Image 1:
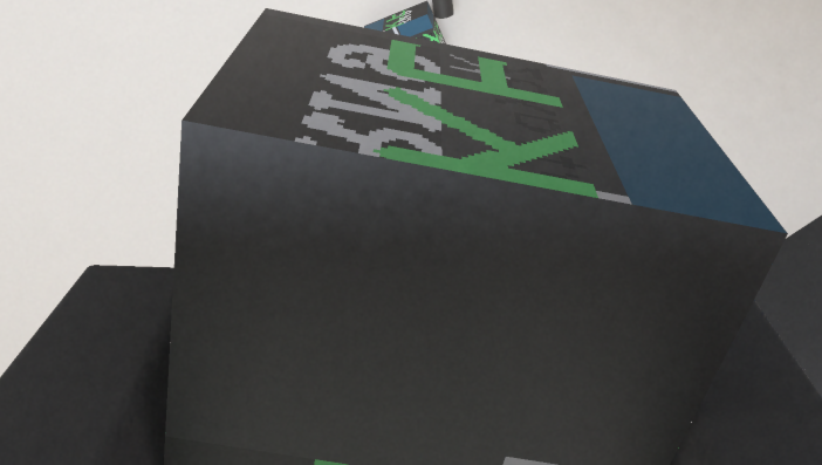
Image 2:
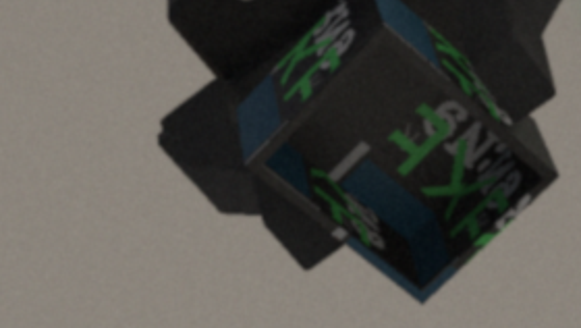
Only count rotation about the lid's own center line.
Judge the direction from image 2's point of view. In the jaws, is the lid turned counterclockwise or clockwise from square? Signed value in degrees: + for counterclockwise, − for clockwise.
10

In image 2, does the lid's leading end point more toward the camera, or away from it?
Toward

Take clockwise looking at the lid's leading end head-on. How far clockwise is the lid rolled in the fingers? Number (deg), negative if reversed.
-10
